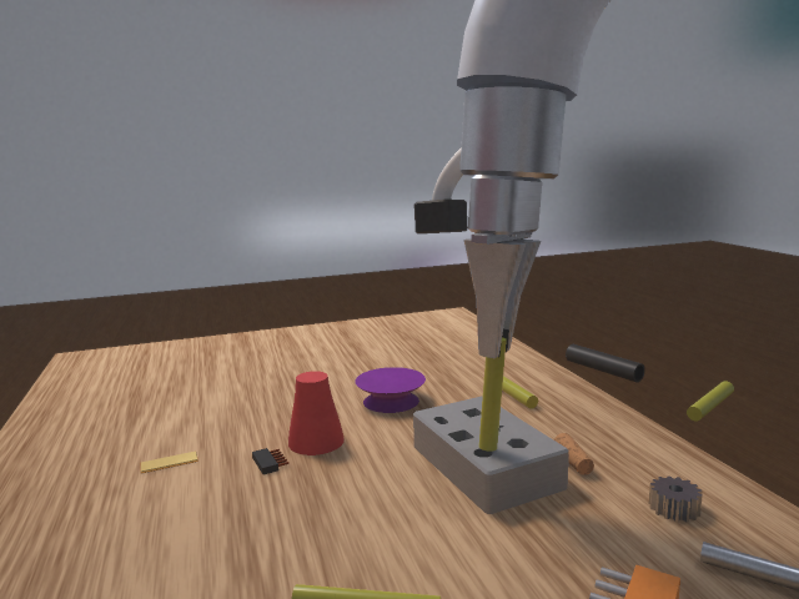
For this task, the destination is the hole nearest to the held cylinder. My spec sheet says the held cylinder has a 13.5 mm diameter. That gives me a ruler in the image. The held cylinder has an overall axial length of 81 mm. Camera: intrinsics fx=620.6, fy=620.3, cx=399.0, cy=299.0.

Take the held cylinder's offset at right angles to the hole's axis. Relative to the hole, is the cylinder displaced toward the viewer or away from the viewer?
Away from the viewer

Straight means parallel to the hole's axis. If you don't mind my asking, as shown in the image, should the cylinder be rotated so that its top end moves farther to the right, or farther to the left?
Its top end should move 4.1° farther to the left.

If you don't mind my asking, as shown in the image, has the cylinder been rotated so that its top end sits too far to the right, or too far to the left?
Its top end sits 4.1° too far to the right.

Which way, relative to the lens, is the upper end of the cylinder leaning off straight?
Away from the lens

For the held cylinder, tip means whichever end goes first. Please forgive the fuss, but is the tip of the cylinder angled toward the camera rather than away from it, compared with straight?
Yes

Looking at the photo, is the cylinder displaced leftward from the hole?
No
